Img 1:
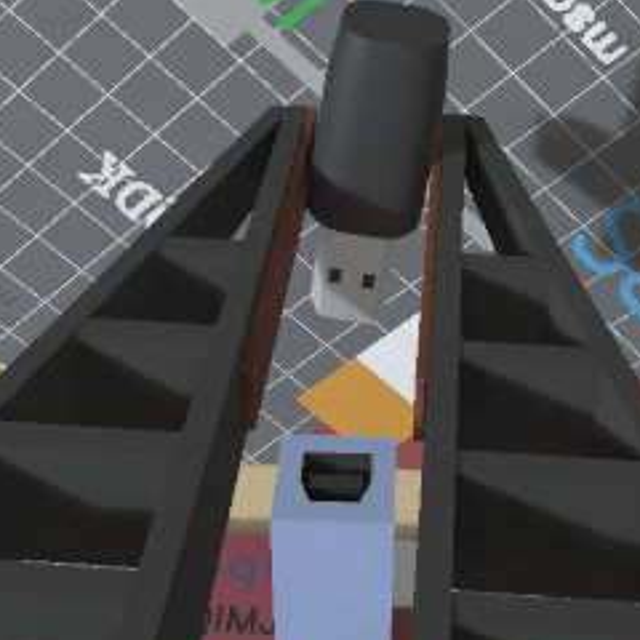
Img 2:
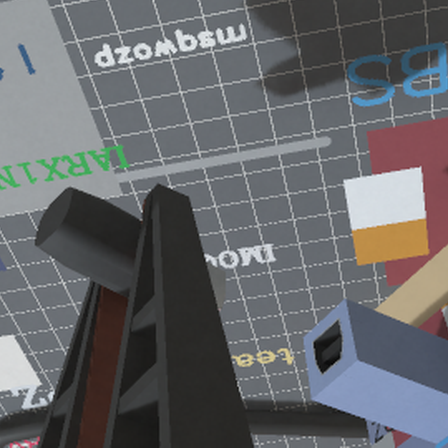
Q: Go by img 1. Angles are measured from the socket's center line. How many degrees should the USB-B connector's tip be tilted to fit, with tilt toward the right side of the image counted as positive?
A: 8°

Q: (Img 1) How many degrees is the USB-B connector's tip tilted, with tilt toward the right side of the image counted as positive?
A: -8°

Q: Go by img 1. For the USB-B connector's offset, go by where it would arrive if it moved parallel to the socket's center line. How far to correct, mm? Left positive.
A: 1.3 mm

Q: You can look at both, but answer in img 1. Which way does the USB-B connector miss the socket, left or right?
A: right

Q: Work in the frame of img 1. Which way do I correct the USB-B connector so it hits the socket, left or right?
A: left
